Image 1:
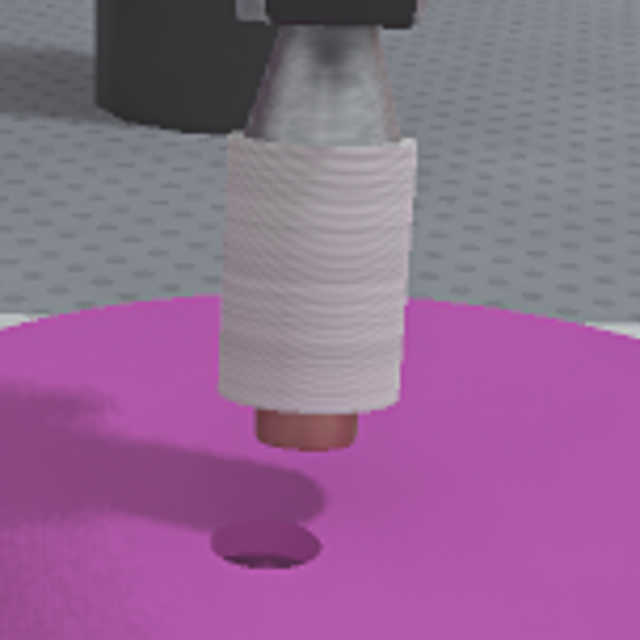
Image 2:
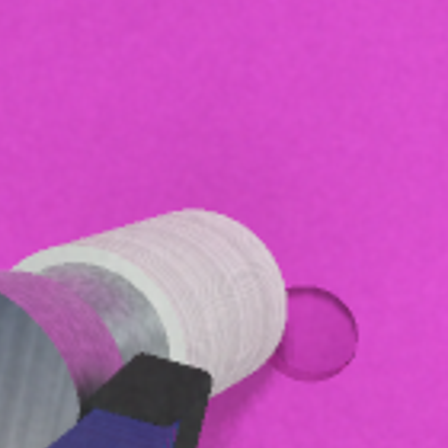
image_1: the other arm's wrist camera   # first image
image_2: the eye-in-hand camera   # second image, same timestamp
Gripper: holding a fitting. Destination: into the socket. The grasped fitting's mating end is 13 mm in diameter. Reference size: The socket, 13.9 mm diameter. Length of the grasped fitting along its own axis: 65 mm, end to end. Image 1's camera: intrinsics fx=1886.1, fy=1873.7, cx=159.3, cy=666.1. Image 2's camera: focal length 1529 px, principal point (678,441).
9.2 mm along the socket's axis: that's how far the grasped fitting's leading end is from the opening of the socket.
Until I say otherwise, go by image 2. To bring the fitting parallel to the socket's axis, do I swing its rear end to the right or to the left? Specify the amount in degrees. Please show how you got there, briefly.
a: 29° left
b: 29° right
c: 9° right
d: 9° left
Tip at (219,290)
50 mm back along its center line: (24,376)
If it were straight, that would be at (104,407)
The difference has a component of 78.1 px to the left
At about 10.14 px/mm, that's 78.1 / 10.14 = 7.7 mm
Its rear end leans asin(7.7 / 50) = 9° that way, so its tip points to the right
Answer: c

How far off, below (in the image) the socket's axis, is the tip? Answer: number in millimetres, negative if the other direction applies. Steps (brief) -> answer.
Tip at (219,290), socket at (307,334)
Gap along the axis ≈ 9.2 mm
Pushed straight in, it lands at (234,274)
Its miss has a component of 60.9 px toward the top of the picture
Scale that way ≈ 7.07 px/mm
Offset = 60.9 / 7.07 = 8.6 mm
Answer: -8.6

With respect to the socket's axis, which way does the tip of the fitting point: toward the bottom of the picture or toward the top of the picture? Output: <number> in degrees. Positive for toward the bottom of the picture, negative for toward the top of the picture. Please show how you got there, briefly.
Tip at (219,290)
50 mm back along its center line: (24,376)
If it were straight, that would be at (104,407)
The difference has a component of 30.0 px toward the top of the picture
At about 9.6 px/mm, that's 30.0 / 9.6 = 3.1 mm
Its rear end leans asin(3.1 / 50) = 4° that way, so its tip points toward the bottom of the picture
Answer: 4

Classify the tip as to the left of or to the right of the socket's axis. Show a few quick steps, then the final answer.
Tip at (219,290), socket at (307,334)
Gap along the axis ≈ 9.2 mm
Pushed straight in, it lands at (234,274)
Its miss has a component of 67.4 px to the left
Scale that way ≈ 7.32 px/mm
Offset = 67.4 / 7.32 = 9.2 mm
Answer: Left

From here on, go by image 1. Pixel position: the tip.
(304,439)

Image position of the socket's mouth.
(265,543)

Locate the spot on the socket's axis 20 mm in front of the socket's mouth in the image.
(273,393)

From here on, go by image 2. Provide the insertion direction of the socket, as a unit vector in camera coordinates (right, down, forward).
[-0.05, -0.33, 0.94]

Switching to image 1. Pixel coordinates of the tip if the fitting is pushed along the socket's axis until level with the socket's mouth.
(300,504)
